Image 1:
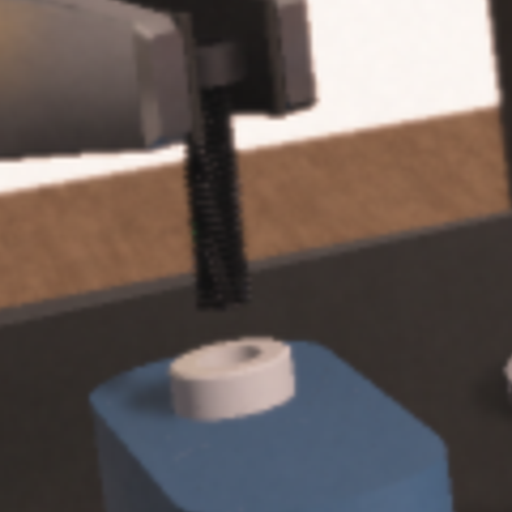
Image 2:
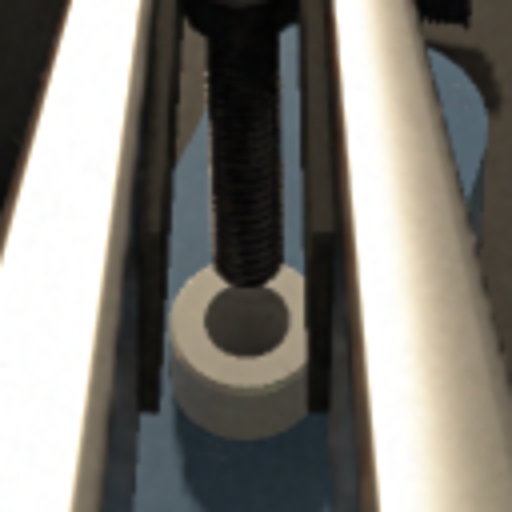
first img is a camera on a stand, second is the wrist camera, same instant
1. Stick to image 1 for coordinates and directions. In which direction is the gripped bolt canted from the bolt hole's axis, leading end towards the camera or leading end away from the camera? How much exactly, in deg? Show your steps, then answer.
If it were straight, the gripped bolt would be seen about 76° from end-on
It's seen about 76° from end-on
Its tail end leans 76 - 76 = 0°
Answer: 0 degrees
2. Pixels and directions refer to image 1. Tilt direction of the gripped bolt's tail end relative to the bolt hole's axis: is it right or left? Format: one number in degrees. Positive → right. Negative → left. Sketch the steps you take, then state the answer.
Leading end at (223, 304)
20 mm back along its center line: (206, 119)
If it were straight, that would be at (199, 121)
The difference has a component of 7.4 px right
At about 9.76 px/mm, that's 7.4 / 9.76 = 0.8 mm
Its tail end leans asin(0.8 / 20) = 2° that way, so its leading end points left
Answer: 2
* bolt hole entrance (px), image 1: (229, 356)
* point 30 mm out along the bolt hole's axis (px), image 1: (193, 82)
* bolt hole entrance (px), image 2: (247, 319)
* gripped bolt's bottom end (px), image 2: (248, 259)
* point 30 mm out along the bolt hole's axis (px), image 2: (252, 7)
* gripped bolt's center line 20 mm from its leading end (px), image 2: (243, 48)
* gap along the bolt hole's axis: 5.8 mm
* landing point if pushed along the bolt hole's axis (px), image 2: (247, 317)
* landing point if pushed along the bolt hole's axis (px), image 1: (230, 356)
